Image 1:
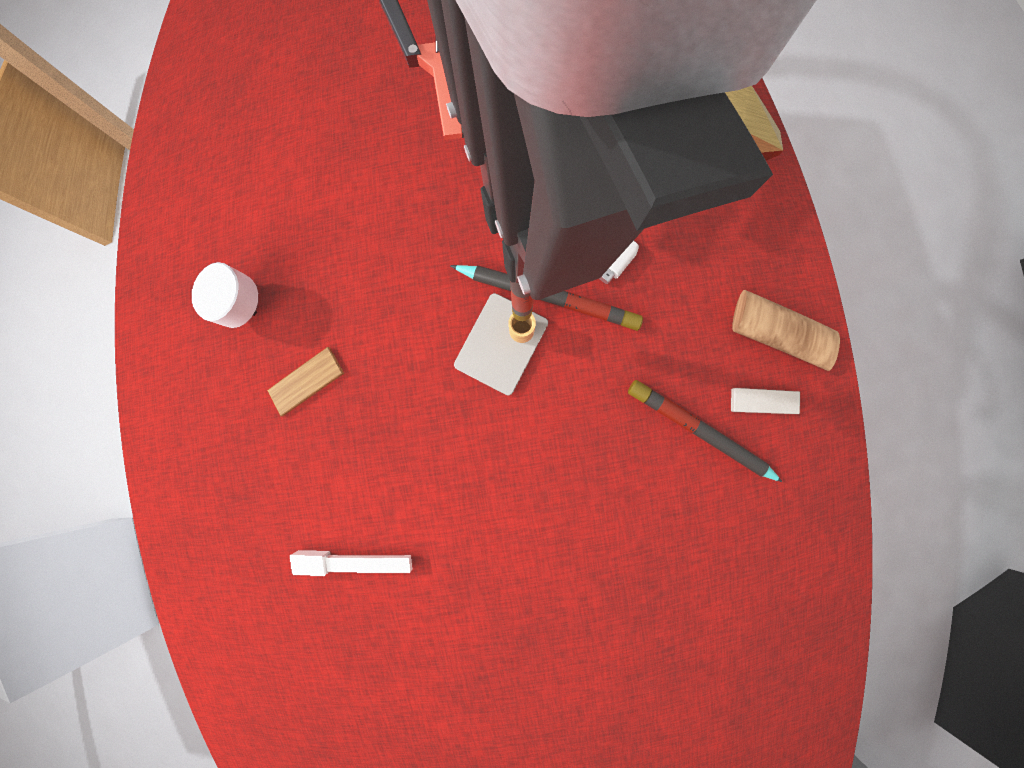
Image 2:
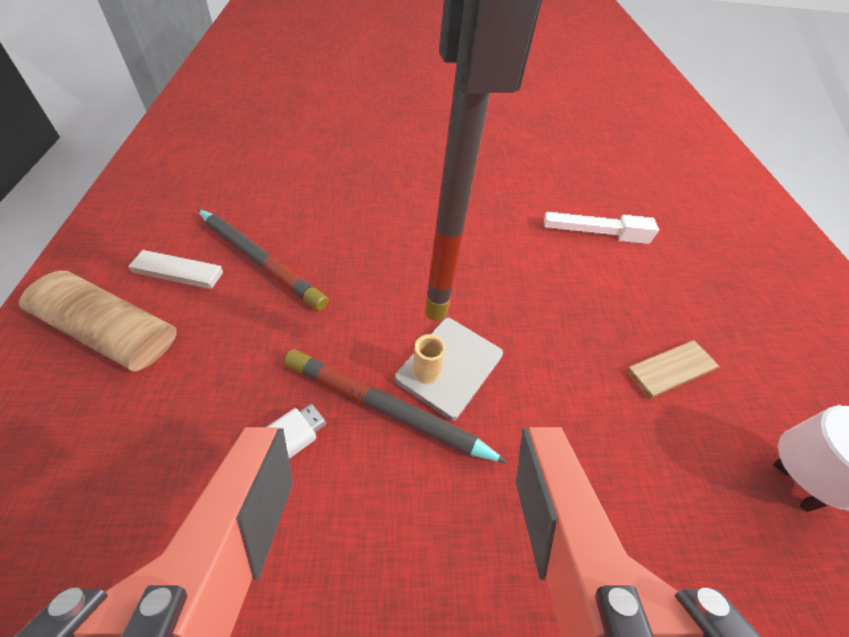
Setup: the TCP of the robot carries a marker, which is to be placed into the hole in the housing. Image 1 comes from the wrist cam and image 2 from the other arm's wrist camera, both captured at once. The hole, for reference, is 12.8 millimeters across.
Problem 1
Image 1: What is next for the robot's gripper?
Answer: It's lined up and straight, so guide it straight in.

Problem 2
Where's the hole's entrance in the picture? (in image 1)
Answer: (521, 323)

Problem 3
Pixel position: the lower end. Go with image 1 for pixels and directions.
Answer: (522, 311)

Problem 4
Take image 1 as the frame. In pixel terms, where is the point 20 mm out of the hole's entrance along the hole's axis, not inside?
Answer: (522, 316)

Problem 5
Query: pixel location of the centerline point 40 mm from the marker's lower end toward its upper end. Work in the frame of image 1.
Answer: (522, 294)

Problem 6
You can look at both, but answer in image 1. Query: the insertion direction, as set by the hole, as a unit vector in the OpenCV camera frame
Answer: [0.02, 0.07, 1.00]

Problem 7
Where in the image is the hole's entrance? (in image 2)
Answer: (430, 347)

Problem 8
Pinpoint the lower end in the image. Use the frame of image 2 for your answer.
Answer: (435, 313)

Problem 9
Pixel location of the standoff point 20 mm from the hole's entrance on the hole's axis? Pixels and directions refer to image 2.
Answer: (433, 325)

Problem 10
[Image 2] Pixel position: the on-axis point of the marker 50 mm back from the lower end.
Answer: (448, 236)

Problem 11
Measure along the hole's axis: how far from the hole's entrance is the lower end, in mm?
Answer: 30.8 mm

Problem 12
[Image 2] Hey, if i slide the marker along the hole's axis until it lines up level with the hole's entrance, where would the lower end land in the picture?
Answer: (430, 347)

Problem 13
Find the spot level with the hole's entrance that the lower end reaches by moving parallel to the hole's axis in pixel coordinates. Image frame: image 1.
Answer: (521, 322)

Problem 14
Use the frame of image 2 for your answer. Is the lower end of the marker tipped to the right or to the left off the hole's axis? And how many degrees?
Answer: 0°

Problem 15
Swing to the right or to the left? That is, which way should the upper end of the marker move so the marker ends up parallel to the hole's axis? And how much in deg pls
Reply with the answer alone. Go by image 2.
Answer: 0°
